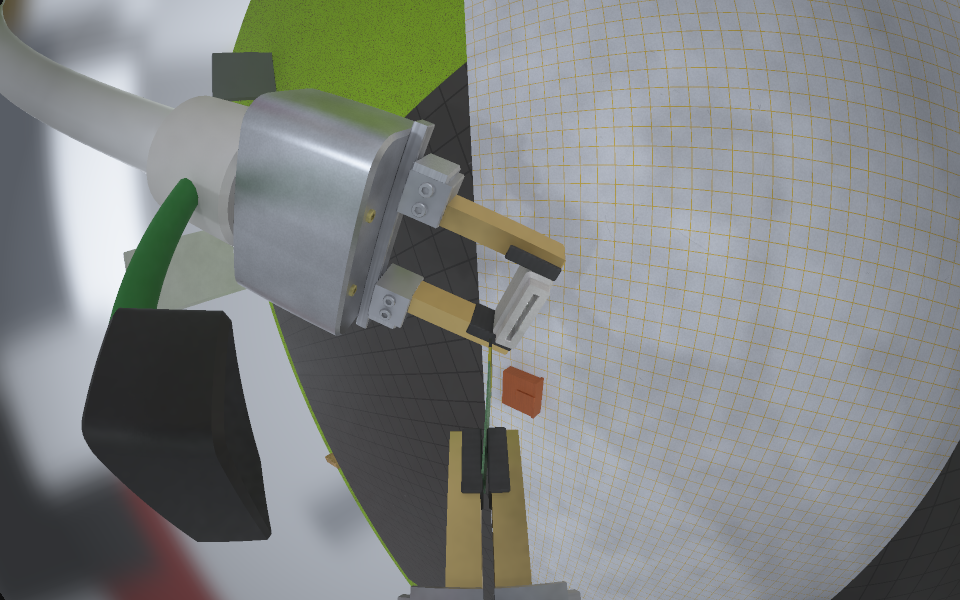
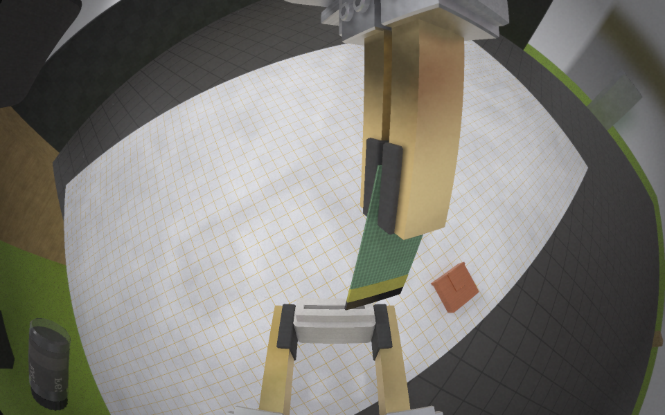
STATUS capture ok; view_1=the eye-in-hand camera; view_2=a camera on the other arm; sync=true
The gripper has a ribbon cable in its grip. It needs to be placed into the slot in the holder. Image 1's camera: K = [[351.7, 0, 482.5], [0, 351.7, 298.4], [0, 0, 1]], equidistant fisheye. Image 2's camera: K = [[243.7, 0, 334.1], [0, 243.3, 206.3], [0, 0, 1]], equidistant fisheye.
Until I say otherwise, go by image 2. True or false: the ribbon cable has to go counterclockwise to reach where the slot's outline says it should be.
False.
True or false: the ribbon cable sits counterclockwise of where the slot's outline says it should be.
True.
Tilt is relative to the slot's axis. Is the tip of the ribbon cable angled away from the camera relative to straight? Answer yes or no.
no
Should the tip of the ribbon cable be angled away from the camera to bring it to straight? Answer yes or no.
yes
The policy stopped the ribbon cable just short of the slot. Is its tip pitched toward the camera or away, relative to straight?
Its tip is pitched toward the camera.
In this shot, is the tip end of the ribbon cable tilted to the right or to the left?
It's tilted to the left.
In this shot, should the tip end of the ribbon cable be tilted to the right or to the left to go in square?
It should be tilted to the right.
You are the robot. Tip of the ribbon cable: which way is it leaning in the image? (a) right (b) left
b
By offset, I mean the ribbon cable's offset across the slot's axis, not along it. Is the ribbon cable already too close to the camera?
Yes
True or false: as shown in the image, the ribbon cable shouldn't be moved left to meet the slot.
False
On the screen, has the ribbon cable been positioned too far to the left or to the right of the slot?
It has been positioned too far to the right.
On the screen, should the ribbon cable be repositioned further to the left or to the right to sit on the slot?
It should be repositioned further to the left.
